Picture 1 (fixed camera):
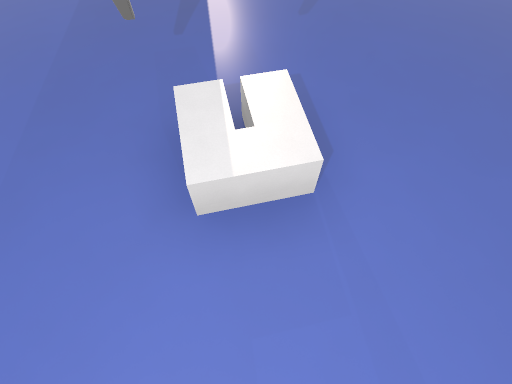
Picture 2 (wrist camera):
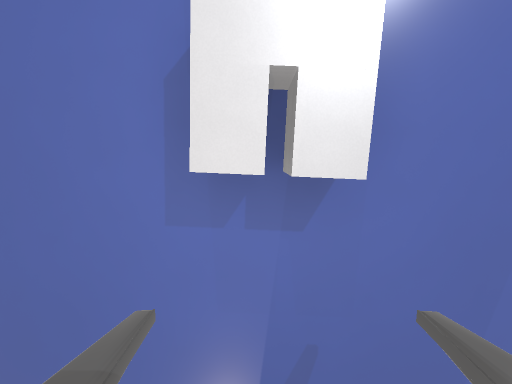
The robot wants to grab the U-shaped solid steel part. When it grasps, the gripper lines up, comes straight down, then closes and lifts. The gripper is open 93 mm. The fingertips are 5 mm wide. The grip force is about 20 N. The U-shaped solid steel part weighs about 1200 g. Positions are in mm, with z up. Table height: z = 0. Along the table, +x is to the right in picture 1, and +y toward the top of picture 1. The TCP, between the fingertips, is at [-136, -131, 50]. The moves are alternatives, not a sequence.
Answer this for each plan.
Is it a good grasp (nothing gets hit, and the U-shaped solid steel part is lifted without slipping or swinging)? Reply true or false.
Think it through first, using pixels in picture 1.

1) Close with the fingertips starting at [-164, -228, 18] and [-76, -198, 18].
Open fingertips: [154, 159] and [305, 120]
Their height above the table: 18 mm
Way in: clear.
The fingers overlap it by 15 mm from their tips.
Width at the pads: 70 mm
Once gripped, the pads press on it about 5° from head-on.
Weight: about 1200 g
Center of mass: [244, 141], 3 mm horizontally from the middle of where it's gripped
The pads can hold that.
Answer: true

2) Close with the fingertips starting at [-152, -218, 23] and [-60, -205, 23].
Open fingertips: [175, 140] and [334, 123]
Their height above the table: 23 mm
Way in: clear.
The fingers overlap it by 10 mm from their tips.
Width at the pads: 70 mm
Once gripped, the pads press on it head-on.
Weight: about 1200 g
Center of mass: [244, 141], 3 mm horizontally from the middle of where it's gripped
The pads can hold that.
Answer: true

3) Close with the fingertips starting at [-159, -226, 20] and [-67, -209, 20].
Open fingertips: [163, 154] and [321, 132]
Their height above the table: 20 mm
Way in: clear.
The fingers overlap it by 13 mm from their tips.
Width at the pads: 69 mm
Once gripped, the pads press on it head-on.
Weight: about 1200 g
Center of mass: [244, 141], 4 mm horizontally from the middle of where it's gripped
The pads can hold that.
Answer: true

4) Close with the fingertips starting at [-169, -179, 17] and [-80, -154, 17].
Open fingertips: [158, 99] and [294, 73]
Their height above the table: 17 mm
Way in: clear.
Between the pads: nothing. They close 8 mm to the side of it.
Answer: false

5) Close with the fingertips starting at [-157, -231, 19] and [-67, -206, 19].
Open fingertips: [166, 162] and [321, 129]
Their height above the table: 19 mm
Way in: clear.
The fingers overlap it by 15 mm from their tips.
Width at the pads: 69 mm
Once gripped, the pads press on it head-on.
Weight: about 1200 g
Center of mass: [244, 141], 5 mm horizontally from the middle of where it's gripped
The pads can hold that.
Answer: true

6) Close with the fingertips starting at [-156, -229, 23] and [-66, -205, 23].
Open fingertips: [165, 155] and [323, 122]
Their height above the table: 23 mm
Way in: clear.
The fingers overlap it by 10 mm from their tips.
Width at the pads: 69 mm
Once gripped, the pads press on it head-on.
Weight: about 1200 g
Center of mass: [244, 141], 4 mm horizontally from the middle of where it's gripped
The pads can hold that.
Answer: true
